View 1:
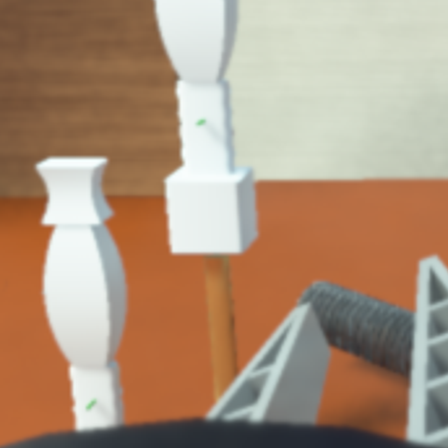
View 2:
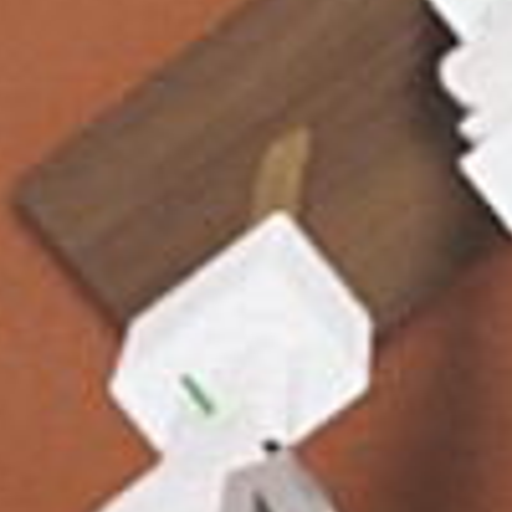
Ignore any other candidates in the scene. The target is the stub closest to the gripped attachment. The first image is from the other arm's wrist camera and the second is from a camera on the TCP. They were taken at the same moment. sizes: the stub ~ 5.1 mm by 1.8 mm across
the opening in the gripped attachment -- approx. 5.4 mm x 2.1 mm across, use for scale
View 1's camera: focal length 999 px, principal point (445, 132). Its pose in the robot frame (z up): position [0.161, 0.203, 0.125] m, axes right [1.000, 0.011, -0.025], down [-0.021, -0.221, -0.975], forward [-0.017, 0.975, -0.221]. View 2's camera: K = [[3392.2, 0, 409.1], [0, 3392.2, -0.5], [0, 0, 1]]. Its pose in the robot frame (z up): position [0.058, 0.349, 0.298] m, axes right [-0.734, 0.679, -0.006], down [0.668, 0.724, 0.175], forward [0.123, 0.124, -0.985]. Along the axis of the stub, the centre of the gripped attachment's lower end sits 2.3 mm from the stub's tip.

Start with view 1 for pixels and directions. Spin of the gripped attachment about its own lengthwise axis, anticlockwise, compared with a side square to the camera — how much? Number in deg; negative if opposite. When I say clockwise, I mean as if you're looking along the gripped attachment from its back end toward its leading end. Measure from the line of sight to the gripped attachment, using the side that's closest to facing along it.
-19
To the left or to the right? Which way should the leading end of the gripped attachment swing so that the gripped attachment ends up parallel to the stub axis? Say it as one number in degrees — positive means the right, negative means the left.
0
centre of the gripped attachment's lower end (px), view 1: (215, 244)
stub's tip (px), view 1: (216, 256)
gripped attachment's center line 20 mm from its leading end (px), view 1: (208, 145)
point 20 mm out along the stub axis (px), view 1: (208, 157)
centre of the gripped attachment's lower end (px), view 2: (251, 326)
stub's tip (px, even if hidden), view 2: (252, 317)
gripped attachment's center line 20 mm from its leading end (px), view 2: (234, 408)
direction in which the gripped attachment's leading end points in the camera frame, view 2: [0.01, -0.18, 0.98]
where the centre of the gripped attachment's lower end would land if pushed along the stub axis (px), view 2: (252, 317)
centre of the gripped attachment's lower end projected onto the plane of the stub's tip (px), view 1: (216, 256)
